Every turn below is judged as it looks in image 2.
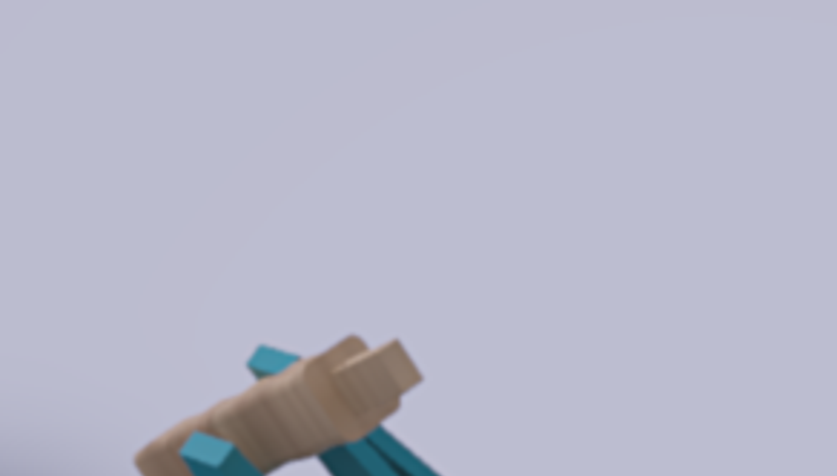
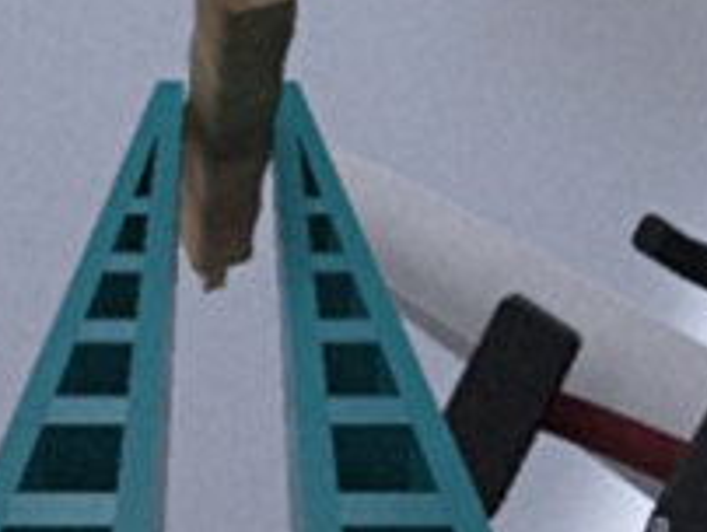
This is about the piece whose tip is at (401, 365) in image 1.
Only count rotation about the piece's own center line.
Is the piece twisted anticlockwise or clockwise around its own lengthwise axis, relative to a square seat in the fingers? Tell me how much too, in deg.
18 deg anticlockwise
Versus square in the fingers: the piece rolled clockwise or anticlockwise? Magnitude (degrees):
18 deg anticlockwise
